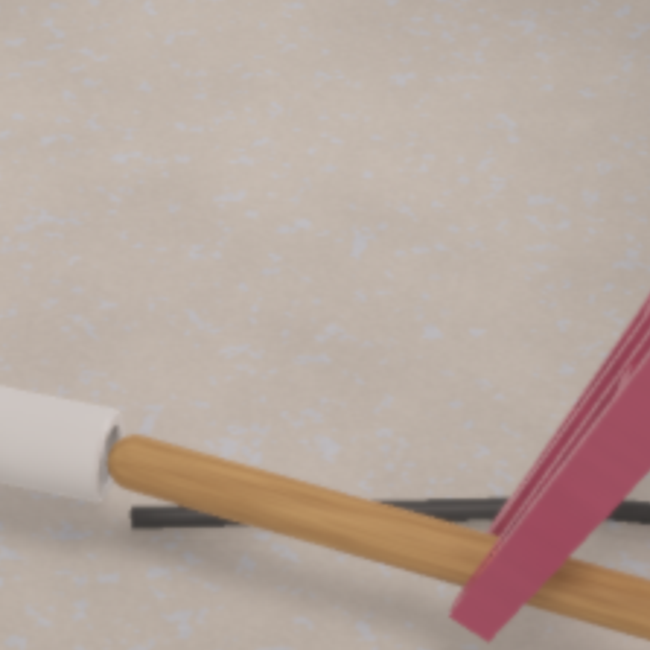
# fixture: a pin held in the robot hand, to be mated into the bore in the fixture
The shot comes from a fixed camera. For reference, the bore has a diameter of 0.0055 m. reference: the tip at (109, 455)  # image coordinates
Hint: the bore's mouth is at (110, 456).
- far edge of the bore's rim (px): (117, 458)
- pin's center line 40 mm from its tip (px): (532, 576)
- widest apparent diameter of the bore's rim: 61 px
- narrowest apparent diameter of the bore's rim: 14 px
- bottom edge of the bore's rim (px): (104, 486)
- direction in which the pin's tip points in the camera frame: [-0.92, -0.24, 0.32]
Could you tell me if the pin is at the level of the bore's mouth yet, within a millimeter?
yes
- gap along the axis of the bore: 0 mm
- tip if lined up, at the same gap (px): (112, 457)
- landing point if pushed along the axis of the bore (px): (107, 455)
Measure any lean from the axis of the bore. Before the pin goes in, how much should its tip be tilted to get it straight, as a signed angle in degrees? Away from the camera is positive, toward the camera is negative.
-4°
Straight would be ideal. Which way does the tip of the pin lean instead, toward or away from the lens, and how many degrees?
Away from the lens, 4°
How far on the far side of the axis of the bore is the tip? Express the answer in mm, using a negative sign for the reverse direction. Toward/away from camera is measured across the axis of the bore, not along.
-1
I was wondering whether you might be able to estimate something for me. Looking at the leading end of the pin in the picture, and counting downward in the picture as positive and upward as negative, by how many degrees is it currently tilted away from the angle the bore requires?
-4°
